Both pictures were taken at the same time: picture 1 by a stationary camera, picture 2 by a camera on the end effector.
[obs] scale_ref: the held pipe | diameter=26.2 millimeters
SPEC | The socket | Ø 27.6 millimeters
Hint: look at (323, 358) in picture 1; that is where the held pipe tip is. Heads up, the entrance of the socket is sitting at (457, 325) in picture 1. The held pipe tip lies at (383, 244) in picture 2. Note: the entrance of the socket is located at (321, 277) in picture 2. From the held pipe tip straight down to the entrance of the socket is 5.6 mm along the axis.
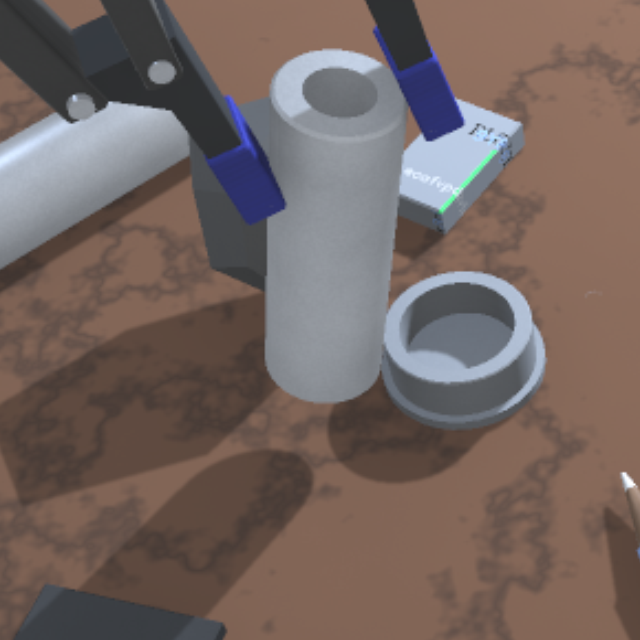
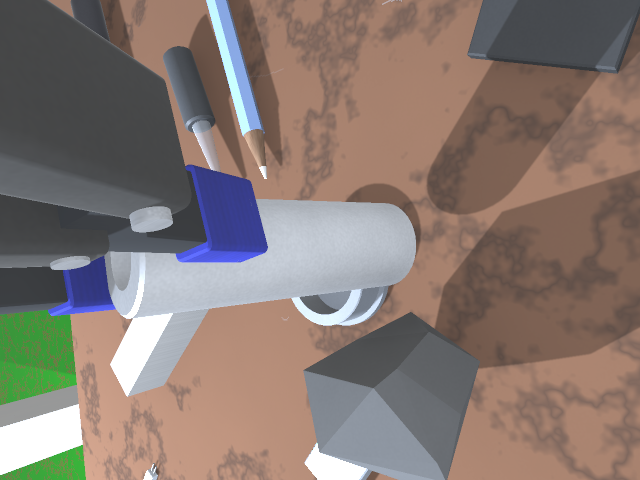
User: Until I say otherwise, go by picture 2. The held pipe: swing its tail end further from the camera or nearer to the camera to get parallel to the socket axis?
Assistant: nearer

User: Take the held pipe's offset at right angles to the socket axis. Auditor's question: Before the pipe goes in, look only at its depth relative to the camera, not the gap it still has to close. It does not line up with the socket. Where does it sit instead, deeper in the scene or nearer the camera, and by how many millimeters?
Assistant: Nearer the camera, 31 mm

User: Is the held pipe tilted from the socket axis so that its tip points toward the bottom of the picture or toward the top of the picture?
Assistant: down
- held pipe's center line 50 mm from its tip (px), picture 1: (333, 203)
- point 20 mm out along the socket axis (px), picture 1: (445, 267)
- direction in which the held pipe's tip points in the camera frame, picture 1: [-0.21, 0.59, 0.78]
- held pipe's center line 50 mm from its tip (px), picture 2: (245, 250)
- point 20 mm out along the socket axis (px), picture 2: (284, 282)
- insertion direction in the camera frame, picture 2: [0.60, -0.04, 0.80]
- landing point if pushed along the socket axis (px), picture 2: (392, 243)
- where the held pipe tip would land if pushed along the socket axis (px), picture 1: (328, 374)

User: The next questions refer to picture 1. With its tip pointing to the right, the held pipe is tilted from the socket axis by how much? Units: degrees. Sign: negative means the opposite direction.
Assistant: -13
